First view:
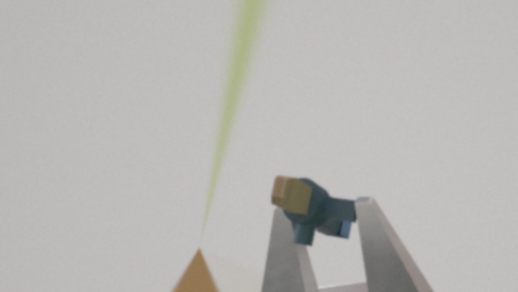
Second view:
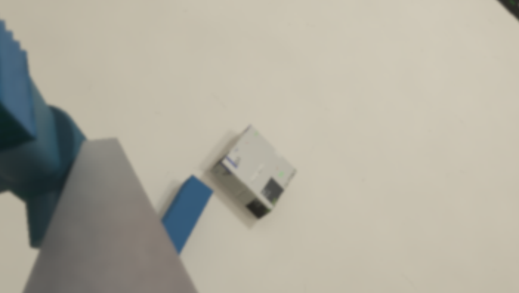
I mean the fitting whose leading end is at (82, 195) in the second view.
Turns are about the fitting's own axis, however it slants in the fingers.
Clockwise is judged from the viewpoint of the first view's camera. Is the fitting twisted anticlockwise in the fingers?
No
